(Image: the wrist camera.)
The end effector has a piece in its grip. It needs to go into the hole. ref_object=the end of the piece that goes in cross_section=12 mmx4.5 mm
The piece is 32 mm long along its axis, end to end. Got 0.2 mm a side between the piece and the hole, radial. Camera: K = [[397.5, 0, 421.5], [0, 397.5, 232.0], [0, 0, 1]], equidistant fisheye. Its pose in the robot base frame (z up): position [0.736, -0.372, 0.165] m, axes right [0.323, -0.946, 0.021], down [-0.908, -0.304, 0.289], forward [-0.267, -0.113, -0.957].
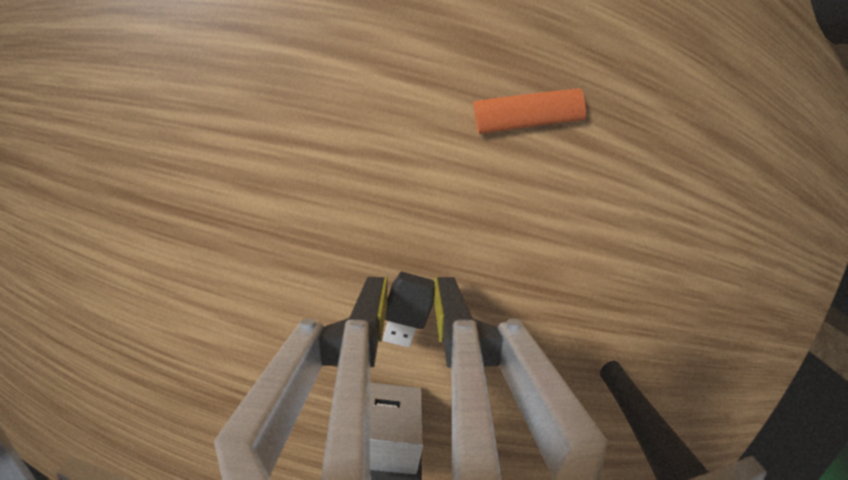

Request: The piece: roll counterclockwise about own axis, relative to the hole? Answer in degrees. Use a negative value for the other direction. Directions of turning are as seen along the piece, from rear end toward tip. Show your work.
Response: Across its tip, its midline runs from (382, 338) to (409, 344)
Matched to the hole, that would run from (382, 338) to (409, 344)
So it's rolled about 0°
Answer: 0

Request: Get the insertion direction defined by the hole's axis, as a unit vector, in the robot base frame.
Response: [-0.98, -0.18, 0.00]

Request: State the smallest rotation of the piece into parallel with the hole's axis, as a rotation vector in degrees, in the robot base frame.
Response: [-1, 3, 9]

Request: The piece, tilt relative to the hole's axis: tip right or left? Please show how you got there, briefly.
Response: Tip at (396, 341)
30 mm back along its center line: (415, 283)
If it were straight, that would be at (405, 279)
The difference has a component of 11.2 px right
At about 2.48 px/mm, that's 11.2 / 2.48 = 4.5 mm
Its rear end leans asin(4.5 / 30) = 9° that way, so its tip points left
Answer: Left

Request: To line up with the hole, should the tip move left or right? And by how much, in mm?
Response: 0.1 mm left

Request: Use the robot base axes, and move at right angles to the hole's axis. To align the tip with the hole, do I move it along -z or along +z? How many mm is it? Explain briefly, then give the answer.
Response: Move right ≈ -0.1 mm, along [0.18, -0.98, 0.04]
Move farther from the camera ≈ -0.9 mm, along [0.01, -0.04, -1.00]
z: -0.1 × 0.04 + -0.9 × -1.0 = 0.9 mm
Answer: 0.9 mm +z

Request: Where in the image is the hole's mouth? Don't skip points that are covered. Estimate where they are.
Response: (387, 403)

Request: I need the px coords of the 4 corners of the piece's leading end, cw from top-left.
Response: (383, 335), (409, 341), (409, 347), (382, 341)

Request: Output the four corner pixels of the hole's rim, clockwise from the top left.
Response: (374, 398), (400, 401), (400, 407), (374, 404)

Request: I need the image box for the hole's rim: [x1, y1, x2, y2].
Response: [374, 398, 400, 407]

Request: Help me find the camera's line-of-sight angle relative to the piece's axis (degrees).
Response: 55

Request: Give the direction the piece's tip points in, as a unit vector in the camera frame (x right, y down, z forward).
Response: [-0.29, 0.90, 0.33]

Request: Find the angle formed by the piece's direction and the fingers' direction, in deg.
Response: 84

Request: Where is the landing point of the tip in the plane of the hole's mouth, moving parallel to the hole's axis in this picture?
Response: (387, 402)
